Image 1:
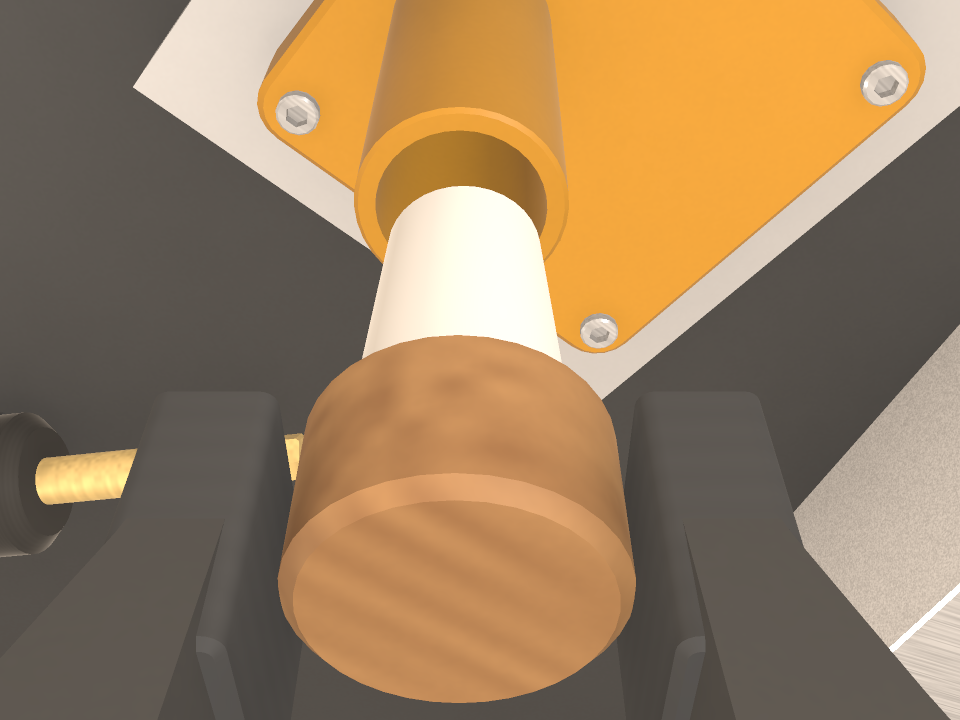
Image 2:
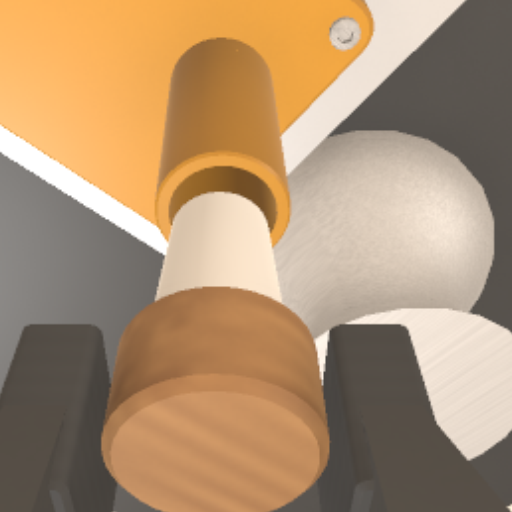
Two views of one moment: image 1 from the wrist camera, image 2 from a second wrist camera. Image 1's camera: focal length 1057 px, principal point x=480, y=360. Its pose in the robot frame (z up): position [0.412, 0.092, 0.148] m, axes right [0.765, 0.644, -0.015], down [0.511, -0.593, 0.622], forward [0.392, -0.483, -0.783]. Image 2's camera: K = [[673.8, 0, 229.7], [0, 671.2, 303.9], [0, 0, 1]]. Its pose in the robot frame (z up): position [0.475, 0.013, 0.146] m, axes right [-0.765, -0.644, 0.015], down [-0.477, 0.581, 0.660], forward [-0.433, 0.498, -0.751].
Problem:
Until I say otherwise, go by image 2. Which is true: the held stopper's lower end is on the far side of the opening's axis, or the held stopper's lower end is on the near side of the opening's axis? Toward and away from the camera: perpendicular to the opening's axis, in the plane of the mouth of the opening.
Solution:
Near side

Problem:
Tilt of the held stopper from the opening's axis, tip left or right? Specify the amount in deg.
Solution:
1° right

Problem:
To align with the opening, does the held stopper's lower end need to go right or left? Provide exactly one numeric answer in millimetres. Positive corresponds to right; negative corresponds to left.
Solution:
+0.4

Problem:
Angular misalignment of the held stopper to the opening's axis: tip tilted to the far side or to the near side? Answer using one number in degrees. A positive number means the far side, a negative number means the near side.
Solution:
+1

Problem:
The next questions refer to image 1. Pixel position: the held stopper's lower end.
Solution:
x=464, y=252

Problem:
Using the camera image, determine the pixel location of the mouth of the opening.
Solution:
x=461, y=209

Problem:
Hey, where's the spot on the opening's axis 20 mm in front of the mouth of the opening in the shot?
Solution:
x=453, y=346

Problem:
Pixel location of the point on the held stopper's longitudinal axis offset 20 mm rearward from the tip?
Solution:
x=460, y=412

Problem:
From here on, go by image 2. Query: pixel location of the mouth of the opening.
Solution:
x=222, y=213

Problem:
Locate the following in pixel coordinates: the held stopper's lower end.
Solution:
x=220, y=234

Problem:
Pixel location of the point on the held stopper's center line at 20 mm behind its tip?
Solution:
x=218, y=335

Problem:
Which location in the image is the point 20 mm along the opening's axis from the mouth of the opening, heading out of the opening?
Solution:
x=224, y=308

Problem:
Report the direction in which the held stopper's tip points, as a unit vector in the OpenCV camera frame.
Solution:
[0.00, -0.64, 0.77]

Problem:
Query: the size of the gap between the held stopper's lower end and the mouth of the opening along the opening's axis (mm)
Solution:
5.9

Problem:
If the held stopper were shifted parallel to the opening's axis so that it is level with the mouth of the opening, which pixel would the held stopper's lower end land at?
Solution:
x=219, y=209

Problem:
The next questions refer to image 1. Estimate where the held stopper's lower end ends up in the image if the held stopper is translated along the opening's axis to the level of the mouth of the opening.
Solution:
x=465, y=216

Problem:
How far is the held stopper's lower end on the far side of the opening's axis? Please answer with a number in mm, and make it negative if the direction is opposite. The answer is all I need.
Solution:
+0.7

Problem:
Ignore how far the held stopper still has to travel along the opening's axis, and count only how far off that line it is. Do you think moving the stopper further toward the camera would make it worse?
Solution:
No
